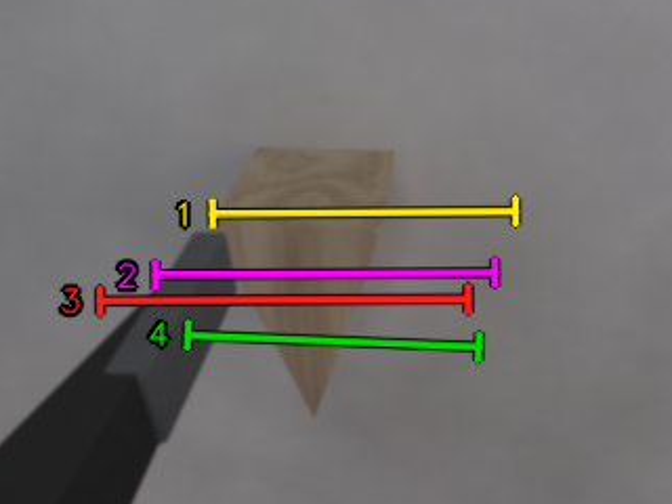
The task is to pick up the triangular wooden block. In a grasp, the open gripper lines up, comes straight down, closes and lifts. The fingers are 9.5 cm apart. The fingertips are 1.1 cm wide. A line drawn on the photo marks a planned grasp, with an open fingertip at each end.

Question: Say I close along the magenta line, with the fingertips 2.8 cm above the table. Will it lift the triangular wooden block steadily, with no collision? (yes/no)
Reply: yes
